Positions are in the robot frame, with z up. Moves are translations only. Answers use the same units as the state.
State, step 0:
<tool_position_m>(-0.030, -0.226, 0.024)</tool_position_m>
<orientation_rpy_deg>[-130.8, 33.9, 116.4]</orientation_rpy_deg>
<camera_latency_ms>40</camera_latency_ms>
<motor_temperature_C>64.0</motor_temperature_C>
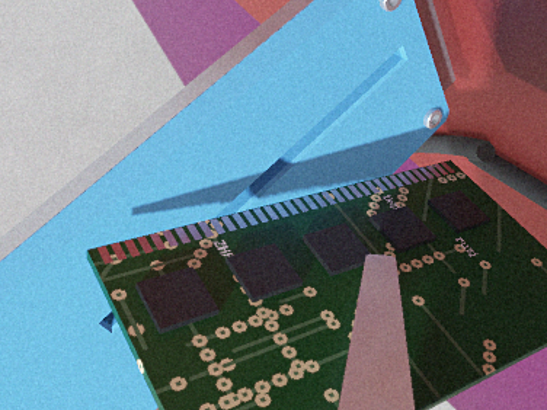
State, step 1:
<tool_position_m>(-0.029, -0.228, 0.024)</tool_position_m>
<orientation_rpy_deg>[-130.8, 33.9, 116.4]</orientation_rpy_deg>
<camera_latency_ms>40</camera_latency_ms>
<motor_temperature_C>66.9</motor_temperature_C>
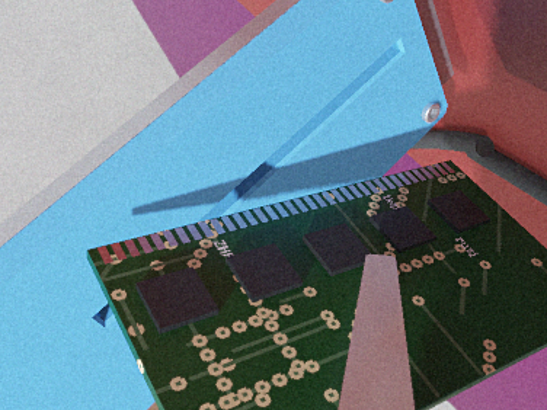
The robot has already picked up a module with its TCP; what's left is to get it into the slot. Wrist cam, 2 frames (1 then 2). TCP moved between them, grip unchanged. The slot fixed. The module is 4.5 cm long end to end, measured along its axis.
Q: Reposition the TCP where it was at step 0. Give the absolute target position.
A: (-0.030, -0.226, 0.024)
